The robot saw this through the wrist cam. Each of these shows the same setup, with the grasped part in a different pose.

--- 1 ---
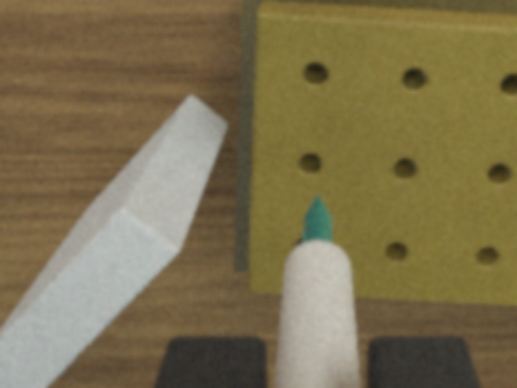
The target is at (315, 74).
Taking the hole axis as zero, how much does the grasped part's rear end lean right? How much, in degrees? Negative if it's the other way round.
0
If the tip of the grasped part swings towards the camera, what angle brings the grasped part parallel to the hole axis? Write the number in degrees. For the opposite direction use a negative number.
0
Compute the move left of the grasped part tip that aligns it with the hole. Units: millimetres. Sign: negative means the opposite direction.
0.6
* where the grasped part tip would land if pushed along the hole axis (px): (318, 74)
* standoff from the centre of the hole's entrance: 60.8 mm

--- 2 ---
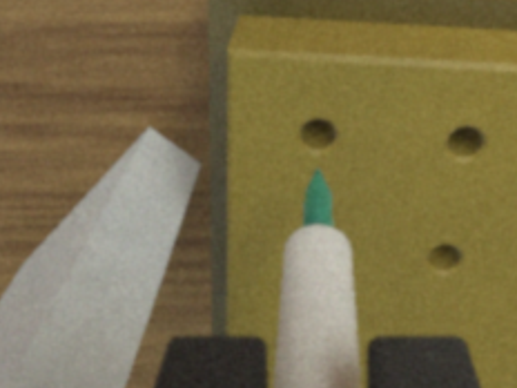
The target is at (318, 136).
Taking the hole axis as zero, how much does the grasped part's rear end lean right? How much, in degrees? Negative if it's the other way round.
0
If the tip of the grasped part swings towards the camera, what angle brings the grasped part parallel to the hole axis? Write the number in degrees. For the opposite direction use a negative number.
0
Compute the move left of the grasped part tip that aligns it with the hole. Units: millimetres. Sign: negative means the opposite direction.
-0.1
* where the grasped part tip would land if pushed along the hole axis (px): (317, 131)
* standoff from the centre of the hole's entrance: 11.4 mm

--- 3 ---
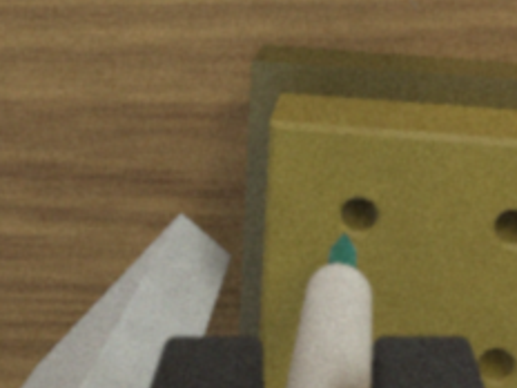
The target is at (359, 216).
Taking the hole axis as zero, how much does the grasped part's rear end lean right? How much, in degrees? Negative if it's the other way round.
-3
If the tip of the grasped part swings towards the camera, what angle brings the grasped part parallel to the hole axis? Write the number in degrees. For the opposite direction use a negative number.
5
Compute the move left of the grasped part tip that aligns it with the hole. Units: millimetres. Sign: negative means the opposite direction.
-2.5
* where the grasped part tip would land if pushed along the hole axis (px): (345, 215)
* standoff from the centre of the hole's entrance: 6.2 mm

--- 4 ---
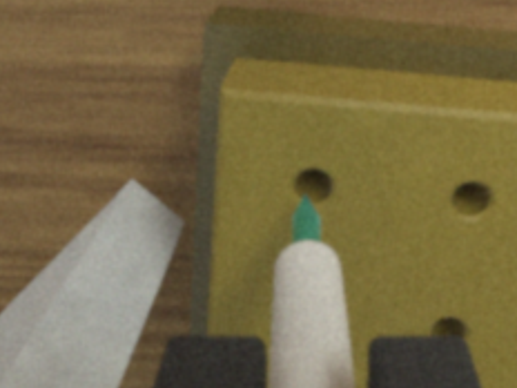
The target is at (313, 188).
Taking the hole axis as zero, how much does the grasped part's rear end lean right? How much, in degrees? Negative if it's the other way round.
3
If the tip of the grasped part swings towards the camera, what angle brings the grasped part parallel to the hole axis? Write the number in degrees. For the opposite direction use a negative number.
0
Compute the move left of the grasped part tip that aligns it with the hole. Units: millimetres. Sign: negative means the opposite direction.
-1.4
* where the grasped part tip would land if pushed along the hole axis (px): (305, 187)
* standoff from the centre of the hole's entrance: 2.6 mm

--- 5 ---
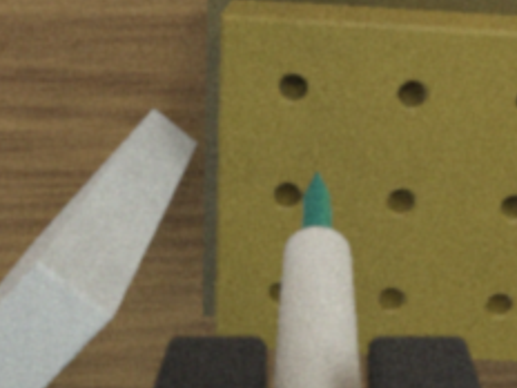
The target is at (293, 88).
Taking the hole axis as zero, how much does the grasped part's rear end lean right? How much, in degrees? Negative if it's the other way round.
1
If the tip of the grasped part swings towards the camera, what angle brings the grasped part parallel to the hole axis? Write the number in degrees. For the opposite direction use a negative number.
-6
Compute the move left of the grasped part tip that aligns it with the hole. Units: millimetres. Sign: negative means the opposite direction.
5.7
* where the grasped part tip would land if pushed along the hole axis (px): (317, 93)
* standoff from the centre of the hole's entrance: 35.7 mm

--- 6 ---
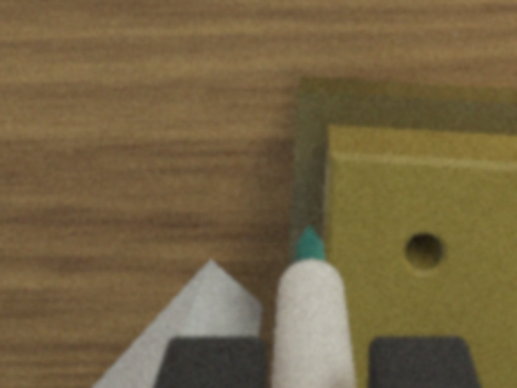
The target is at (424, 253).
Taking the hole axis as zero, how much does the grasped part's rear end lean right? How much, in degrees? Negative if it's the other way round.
1
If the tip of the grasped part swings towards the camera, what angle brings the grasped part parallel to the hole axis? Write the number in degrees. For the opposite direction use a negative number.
-2
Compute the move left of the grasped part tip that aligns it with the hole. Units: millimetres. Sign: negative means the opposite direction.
-18.5
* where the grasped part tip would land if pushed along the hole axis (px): (309, 227)
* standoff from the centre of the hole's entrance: 0.2 mm
